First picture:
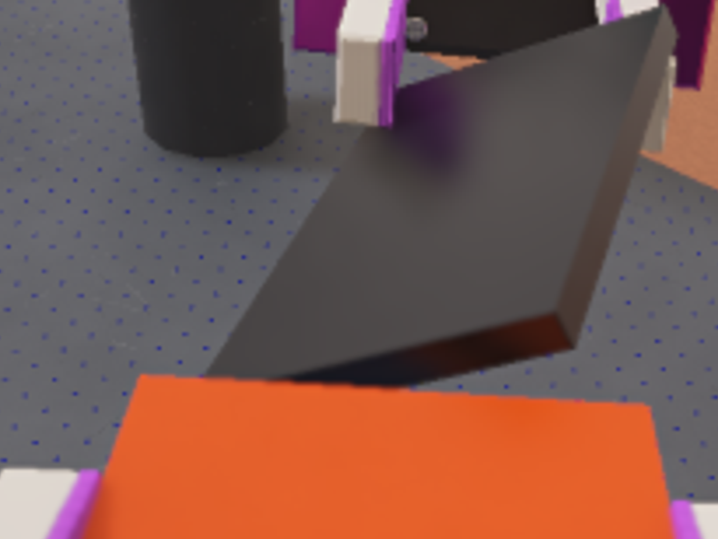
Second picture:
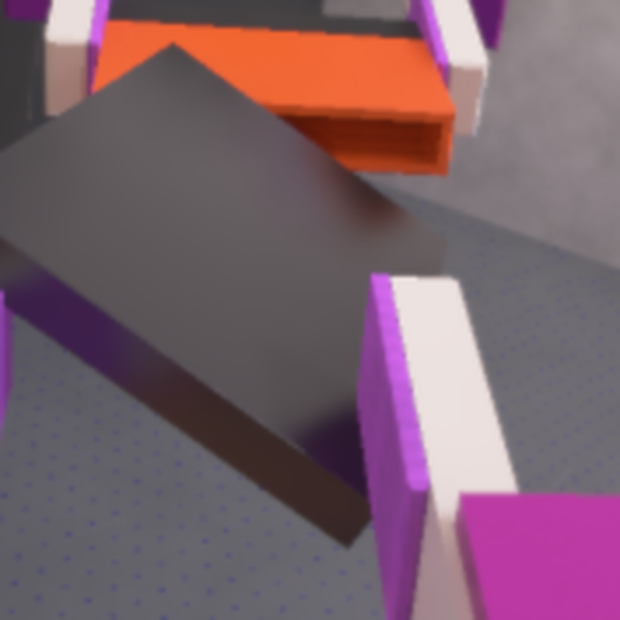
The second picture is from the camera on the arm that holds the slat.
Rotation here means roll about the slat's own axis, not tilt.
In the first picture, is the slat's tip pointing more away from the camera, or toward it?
toward

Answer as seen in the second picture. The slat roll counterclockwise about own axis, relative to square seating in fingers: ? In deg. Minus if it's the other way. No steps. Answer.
-30
